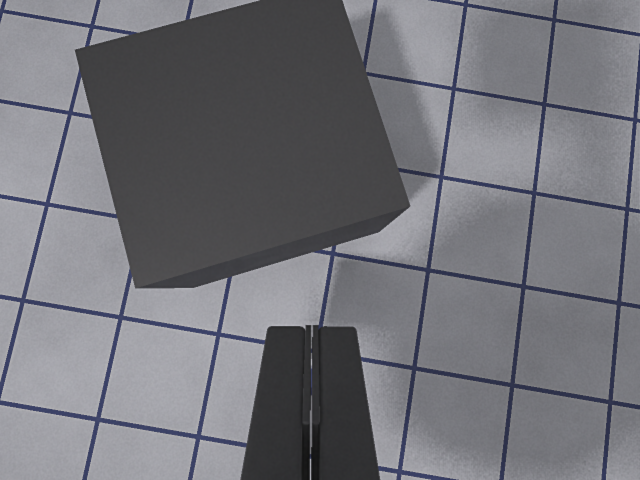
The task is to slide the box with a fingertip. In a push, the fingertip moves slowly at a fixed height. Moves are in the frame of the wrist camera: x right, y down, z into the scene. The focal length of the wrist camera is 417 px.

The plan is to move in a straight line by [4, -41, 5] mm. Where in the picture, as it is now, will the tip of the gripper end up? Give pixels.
[327, 199]

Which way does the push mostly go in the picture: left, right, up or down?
up

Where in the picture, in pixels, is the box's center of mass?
[253, 157]

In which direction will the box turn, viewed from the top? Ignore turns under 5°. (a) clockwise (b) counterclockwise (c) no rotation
b
